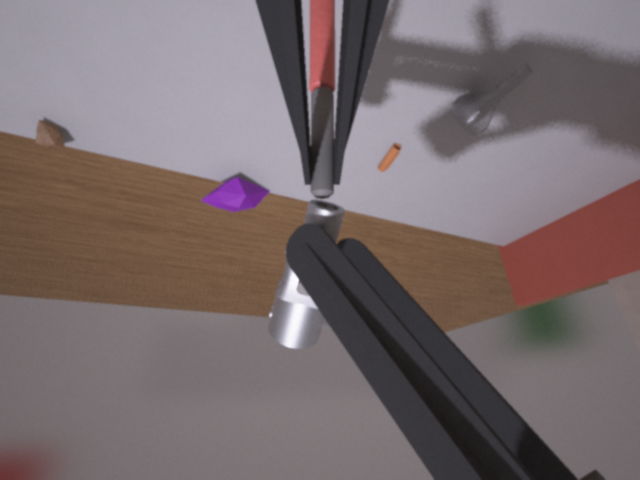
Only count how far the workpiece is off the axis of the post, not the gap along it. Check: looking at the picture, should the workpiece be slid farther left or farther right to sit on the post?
Farther left
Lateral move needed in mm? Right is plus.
-1.9 mm
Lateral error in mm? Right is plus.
1.9 mm
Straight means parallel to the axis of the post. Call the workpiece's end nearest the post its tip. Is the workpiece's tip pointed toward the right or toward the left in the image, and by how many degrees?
Toward the right, 14°
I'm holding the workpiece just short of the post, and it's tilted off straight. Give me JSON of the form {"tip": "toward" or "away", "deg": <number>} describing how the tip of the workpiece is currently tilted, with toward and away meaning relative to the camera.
{"tip": "toward", "deg": 27}
